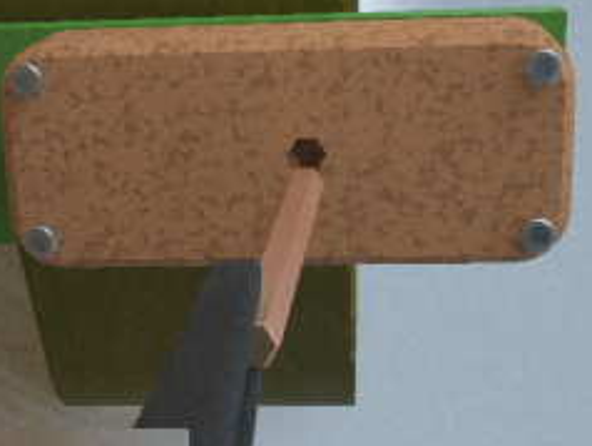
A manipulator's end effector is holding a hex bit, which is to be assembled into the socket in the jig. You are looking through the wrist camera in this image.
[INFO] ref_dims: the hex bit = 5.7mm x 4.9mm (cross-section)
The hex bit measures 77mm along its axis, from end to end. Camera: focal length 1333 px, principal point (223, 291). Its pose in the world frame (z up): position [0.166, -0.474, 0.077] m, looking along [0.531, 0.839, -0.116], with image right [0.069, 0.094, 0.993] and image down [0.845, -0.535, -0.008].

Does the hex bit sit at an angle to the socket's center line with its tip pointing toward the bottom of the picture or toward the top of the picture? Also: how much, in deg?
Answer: 1° down
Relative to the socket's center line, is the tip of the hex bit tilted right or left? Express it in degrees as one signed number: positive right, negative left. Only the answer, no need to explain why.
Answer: 1
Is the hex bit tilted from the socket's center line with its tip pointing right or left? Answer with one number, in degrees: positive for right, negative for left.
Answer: 1
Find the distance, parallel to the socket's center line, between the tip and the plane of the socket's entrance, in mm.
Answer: Unclear when looking along the axis: about 0 to 15 mm. A side view would help.
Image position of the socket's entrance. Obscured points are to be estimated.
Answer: (306, 155)
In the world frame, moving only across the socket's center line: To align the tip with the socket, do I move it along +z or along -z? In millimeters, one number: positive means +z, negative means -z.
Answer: -0.2
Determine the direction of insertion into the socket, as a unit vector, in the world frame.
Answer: [0.24, 0.97, 0.00]
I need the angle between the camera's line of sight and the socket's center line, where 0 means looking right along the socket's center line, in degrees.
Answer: 13
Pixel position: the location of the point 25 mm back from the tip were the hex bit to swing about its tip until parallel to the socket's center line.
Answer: (296, 226)
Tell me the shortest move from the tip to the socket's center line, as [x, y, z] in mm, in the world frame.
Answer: [-2.5, 0.6, -0.2]
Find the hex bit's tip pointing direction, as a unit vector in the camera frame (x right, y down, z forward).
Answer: [0.13, -0.29, 0.95]
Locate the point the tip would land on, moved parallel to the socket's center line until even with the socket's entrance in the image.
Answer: (308, 170)
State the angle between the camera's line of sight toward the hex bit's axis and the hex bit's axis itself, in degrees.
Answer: 13
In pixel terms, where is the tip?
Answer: (305, 183)
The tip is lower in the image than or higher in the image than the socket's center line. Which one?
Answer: Lower
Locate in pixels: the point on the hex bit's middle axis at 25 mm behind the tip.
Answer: (292, 222)
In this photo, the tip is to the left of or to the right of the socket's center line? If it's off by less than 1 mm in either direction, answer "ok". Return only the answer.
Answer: ok
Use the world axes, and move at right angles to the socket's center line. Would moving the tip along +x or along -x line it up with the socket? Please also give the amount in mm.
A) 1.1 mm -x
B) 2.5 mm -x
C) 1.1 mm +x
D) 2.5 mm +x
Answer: B
